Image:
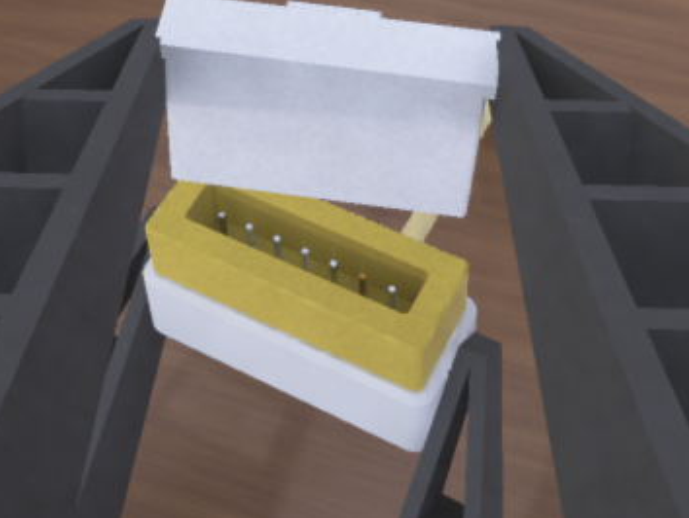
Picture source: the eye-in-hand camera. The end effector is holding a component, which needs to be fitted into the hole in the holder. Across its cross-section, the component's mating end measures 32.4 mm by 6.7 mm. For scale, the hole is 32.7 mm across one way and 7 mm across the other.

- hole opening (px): [304, 244]
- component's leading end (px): [321, 175]
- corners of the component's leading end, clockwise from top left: [182, 133], [469, 170], [465, 219], [170, 180]
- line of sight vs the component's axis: 37 deg
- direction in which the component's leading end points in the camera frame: [-0.04, 0.71, 0.70]
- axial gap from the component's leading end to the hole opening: 28.3 mm
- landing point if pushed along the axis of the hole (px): [327, 313]
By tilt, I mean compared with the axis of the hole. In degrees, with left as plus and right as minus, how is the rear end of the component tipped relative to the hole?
-4°
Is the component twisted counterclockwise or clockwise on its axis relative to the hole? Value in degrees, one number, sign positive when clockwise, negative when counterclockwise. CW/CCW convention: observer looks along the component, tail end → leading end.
-20
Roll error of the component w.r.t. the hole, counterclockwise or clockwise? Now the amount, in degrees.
counterclockwise, 20 deg
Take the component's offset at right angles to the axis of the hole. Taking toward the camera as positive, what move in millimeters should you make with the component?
-10.4 mm
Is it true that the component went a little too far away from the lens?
No
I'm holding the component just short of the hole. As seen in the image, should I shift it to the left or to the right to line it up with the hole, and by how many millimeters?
To the left, 2.4 mm
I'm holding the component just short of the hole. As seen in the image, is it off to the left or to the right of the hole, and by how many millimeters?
To the right, 2.4 mm
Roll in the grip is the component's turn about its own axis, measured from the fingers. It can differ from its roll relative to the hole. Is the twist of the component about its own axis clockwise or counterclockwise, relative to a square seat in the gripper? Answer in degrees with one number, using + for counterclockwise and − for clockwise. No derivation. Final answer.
-7
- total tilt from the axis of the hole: 4 deg
